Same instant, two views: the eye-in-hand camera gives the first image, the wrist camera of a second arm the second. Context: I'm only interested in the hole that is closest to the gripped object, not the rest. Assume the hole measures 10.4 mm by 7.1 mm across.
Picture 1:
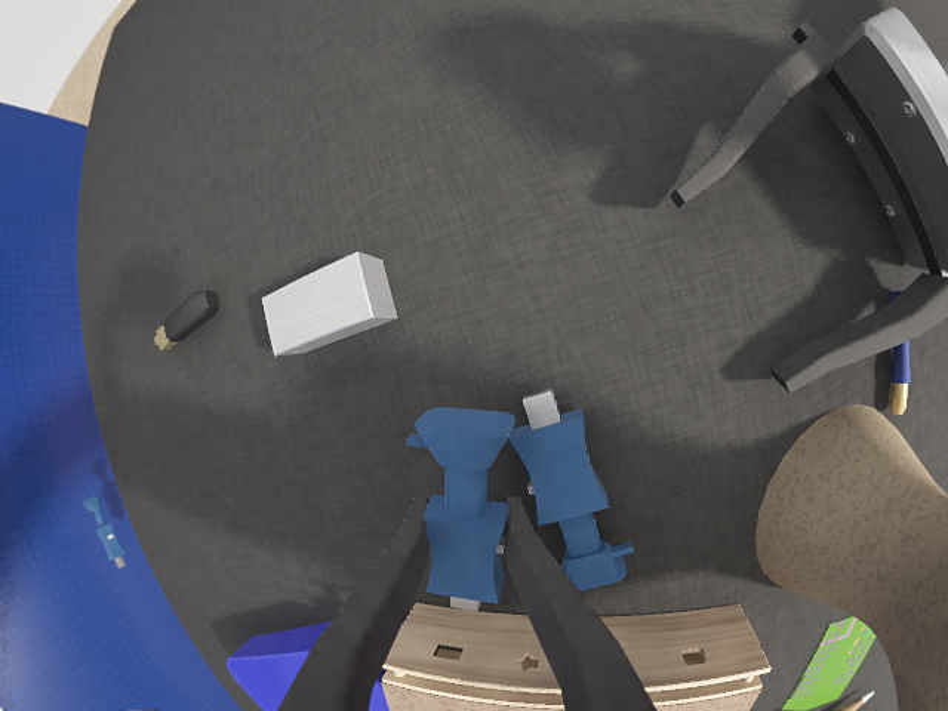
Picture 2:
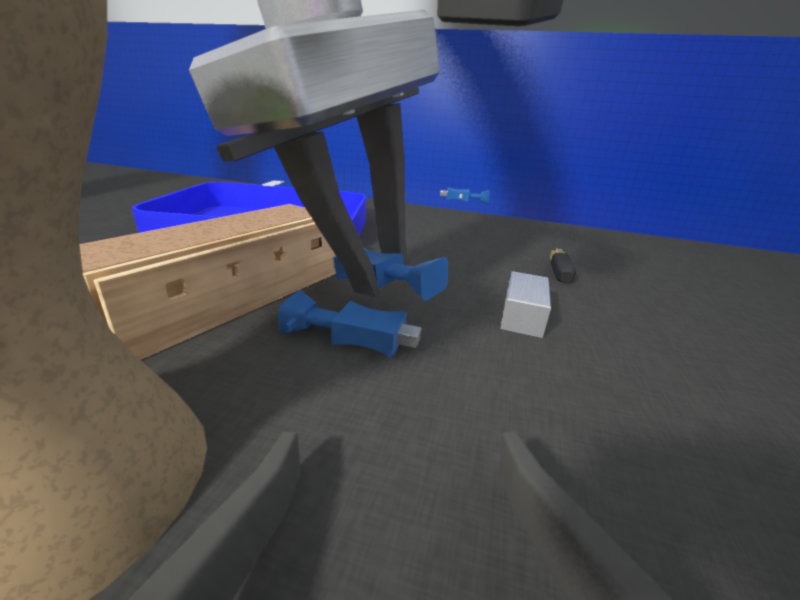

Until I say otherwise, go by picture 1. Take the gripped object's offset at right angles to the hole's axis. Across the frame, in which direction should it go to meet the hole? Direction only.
left

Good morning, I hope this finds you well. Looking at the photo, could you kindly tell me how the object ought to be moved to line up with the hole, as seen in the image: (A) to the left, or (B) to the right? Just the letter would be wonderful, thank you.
A

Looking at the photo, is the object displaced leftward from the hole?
No

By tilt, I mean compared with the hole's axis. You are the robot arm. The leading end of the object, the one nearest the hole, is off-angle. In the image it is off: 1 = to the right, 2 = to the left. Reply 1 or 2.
2

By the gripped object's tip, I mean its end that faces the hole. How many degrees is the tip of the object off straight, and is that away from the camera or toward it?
9°, away from the camera

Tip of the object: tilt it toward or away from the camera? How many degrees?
Toward, 9°

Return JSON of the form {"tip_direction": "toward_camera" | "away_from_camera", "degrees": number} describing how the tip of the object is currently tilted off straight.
{"tip_direction": "away_from_camera", "degrees": 9}

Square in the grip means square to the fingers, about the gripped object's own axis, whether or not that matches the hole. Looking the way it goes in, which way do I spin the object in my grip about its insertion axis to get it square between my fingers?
Counterclockwise

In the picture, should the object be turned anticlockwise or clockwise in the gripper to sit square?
anticlockwise

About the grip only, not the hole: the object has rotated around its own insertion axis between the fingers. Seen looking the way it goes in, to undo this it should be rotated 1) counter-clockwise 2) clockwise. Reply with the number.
1
